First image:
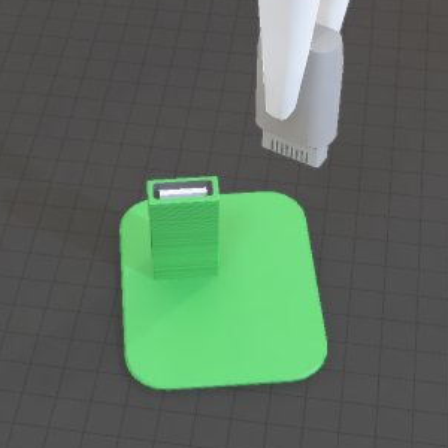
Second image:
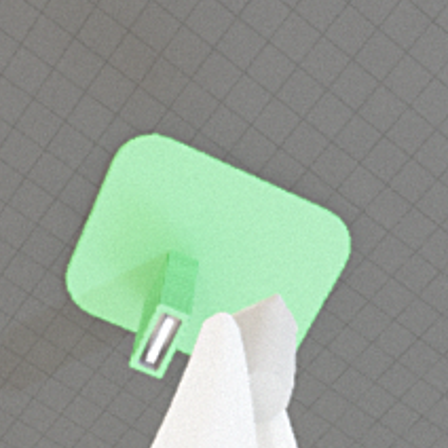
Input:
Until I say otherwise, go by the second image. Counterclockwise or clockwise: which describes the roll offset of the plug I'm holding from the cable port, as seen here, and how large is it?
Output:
Clockwise, 36°.
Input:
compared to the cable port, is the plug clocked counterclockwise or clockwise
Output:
clockwise
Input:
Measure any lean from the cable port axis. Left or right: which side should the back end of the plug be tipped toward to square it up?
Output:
Right
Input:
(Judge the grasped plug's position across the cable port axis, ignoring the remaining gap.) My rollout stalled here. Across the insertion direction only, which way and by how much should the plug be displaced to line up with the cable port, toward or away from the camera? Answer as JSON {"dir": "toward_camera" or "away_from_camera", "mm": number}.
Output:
{"dir": "away_from_camera", "mm": 23}
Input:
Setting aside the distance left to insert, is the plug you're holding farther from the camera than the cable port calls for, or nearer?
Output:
Nearer
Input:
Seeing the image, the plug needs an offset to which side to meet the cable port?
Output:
The left
